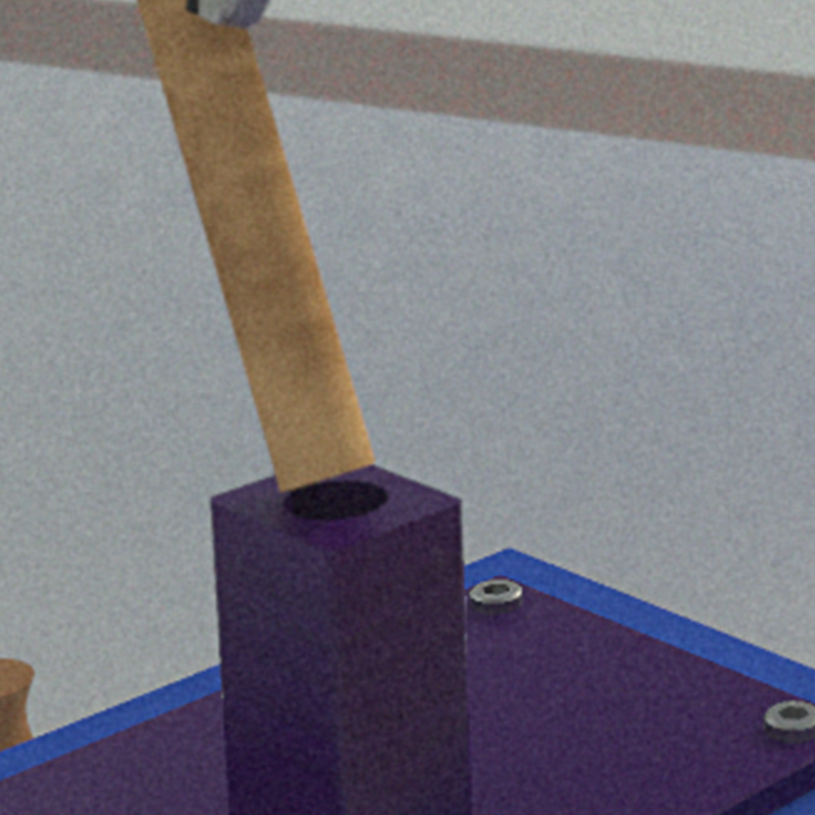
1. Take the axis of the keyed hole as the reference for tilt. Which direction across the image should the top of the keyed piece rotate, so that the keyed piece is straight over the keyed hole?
Right

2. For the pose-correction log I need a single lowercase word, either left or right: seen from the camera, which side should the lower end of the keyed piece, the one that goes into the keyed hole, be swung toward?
left

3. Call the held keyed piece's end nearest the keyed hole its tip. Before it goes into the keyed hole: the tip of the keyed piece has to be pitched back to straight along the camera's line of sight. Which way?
Away from the lens

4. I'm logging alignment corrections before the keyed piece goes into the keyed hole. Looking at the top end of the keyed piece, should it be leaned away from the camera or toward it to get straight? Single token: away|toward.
toward
